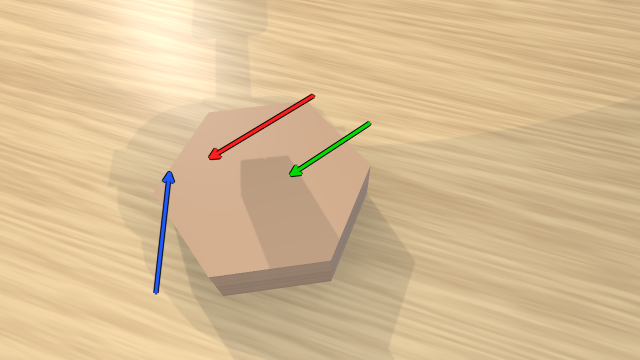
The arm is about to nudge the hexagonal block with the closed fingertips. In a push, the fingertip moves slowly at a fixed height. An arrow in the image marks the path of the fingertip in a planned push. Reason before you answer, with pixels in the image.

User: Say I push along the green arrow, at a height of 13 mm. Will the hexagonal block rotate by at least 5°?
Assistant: Center of mass: [267, 193]
Path: [368, 123] to [291, 174]
The line of the push goes through the center of mass.
That leaves almost no lever to turn it.
Answer: No.
